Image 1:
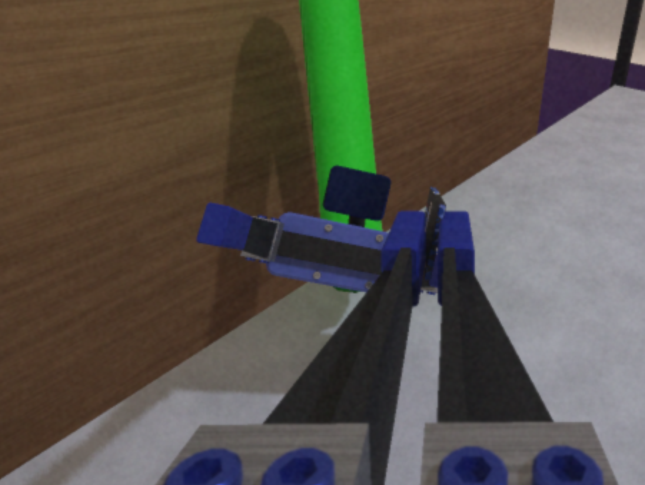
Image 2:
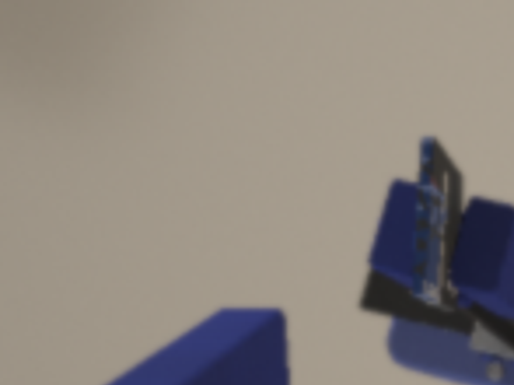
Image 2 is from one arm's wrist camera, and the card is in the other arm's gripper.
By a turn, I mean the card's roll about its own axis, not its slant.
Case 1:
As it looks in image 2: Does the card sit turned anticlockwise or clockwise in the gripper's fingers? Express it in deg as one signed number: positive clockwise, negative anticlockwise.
-12

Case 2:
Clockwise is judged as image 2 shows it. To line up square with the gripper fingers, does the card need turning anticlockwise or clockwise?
clockwise

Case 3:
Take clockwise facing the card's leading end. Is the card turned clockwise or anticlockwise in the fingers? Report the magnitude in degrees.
anticlockwise, 12 degrees
